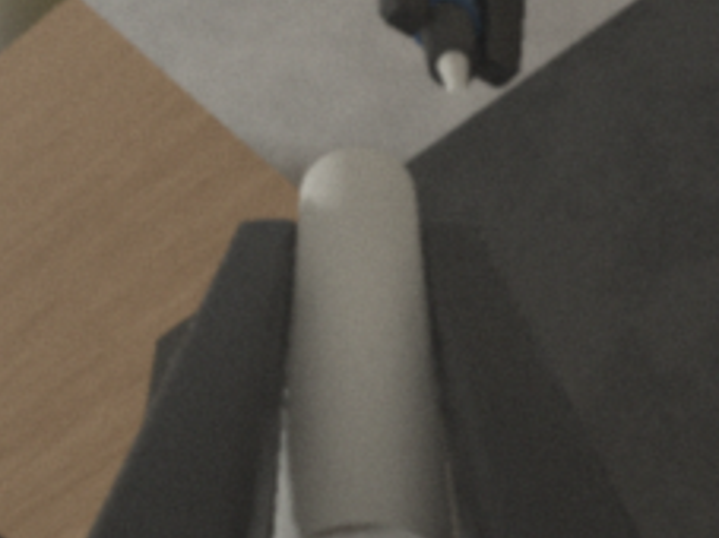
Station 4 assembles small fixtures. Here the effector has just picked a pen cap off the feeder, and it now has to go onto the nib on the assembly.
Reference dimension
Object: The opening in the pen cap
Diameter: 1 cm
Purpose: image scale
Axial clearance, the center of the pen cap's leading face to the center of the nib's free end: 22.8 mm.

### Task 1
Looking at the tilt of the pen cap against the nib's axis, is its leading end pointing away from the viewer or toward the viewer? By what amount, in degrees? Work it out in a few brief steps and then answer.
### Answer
If it were straight, the pen cap would be seen about 36° from end-on
It's seen about 35° from end-on
Its tail end leans 36 - 35 = 1° toward the viewer, so its leading end points away from the viewer
Final answer: 1° away

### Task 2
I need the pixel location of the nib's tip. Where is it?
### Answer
x=459, y=93

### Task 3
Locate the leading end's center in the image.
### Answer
x=357, y=195

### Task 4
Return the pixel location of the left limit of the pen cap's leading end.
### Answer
x=301, y=201

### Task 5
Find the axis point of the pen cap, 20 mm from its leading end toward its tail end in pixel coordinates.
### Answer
x=359, y=317

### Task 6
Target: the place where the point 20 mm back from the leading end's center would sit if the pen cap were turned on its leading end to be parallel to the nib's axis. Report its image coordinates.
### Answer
x=359, y=320

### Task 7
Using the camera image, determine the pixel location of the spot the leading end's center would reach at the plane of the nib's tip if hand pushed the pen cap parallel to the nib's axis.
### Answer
x=356, y=95
